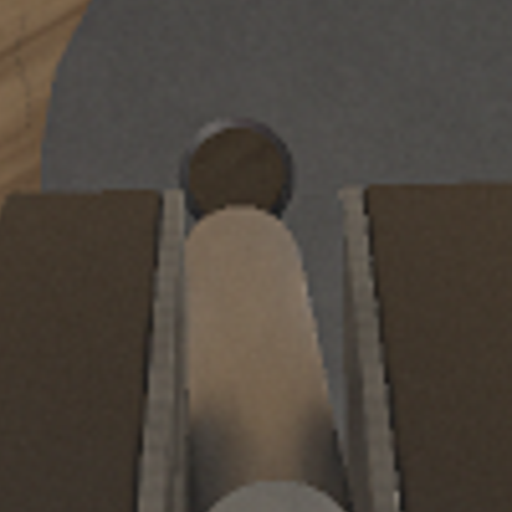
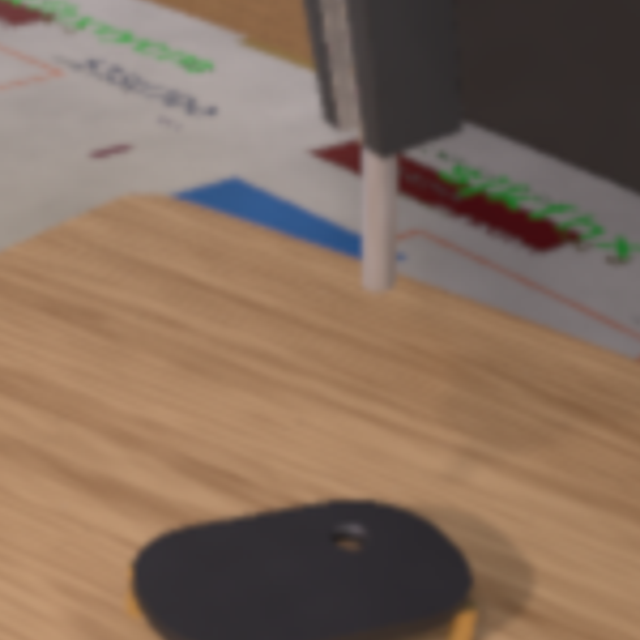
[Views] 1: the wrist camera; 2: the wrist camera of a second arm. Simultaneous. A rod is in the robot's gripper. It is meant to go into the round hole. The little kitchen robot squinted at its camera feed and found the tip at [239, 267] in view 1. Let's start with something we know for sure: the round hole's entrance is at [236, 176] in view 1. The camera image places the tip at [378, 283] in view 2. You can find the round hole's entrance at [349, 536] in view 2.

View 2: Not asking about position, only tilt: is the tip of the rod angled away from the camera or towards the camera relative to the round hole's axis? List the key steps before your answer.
If it were straight, the rod would be seen about 65° from end-on
It's seen about 61° from end-on
Its rear end leans 65 - 61 = 4° towards the camera, so its tip points away from the camera
=> Away
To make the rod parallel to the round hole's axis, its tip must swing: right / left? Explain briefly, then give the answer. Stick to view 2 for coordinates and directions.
Tip at [378, 283]
20 mm back along its center line: [379, 183]
If it were straight, that would be at [391, 181]
The difference has a component of 11.3 px left
At about 5.75 px/mm, that's 11.3 / 5.75 = 2.0 mm
Its rear end leans asin(2.0 / 20) = 6° that way, so its tip points right
=> Left
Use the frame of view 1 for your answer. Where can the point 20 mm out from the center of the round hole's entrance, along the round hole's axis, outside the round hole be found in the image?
[239, 199]
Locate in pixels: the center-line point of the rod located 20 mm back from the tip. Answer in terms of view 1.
[252, 373]
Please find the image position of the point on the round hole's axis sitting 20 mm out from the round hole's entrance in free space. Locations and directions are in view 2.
[361, 449]
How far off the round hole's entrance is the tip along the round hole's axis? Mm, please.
54.8 mm
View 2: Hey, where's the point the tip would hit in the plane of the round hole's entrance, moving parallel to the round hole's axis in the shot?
[346, 536]
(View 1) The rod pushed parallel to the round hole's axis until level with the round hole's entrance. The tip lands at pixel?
[232, 186]
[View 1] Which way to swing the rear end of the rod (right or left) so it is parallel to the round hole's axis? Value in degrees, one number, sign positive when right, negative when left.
-1
